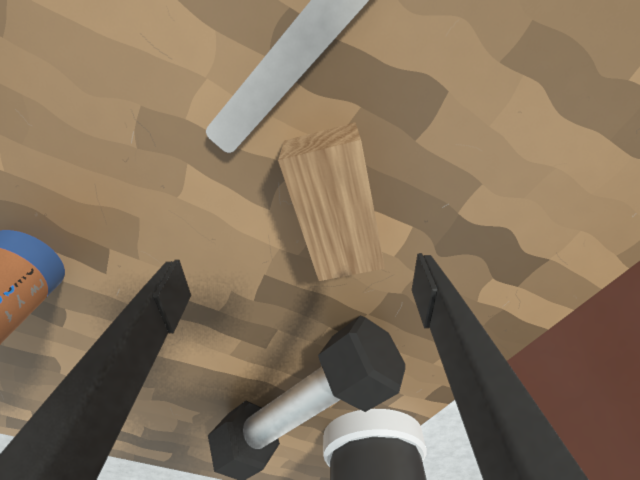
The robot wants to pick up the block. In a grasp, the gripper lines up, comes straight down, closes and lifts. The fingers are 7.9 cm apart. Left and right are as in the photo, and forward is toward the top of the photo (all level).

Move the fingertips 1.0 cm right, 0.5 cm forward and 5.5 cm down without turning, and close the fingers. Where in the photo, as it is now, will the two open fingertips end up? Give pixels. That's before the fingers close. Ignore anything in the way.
[244, 193] and [410, 189]

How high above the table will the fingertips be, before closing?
1.0 cm

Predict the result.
It's held firmly, and lifts cleanly.

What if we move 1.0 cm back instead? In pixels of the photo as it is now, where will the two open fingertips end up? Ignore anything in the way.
[192, 298] and [409, 293]

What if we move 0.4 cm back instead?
[188, 285] and [412, 280]

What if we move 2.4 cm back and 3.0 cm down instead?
[219, 275] and [390, 271]

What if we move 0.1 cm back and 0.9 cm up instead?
[177, 297] and [420, 291]
